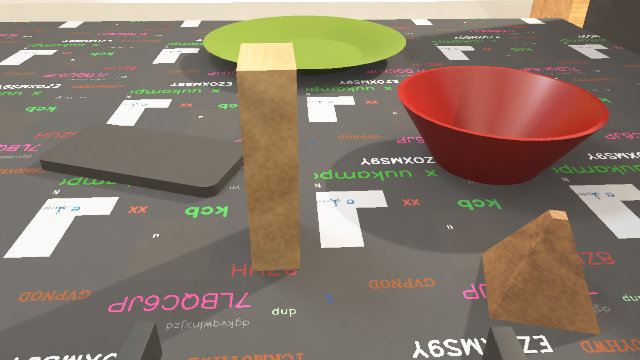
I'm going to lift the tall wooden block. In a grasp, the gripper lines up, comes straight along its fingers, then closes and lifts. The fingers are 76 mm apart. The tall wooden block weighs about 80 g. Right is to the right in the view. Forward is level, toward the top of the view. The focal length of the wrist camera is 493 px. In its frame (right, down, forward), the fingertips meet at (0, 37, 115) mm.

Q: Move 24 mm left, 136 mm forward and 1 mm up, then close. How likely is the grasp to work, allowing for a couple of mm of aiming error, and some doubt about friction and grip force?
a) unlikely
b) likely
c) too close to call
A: c
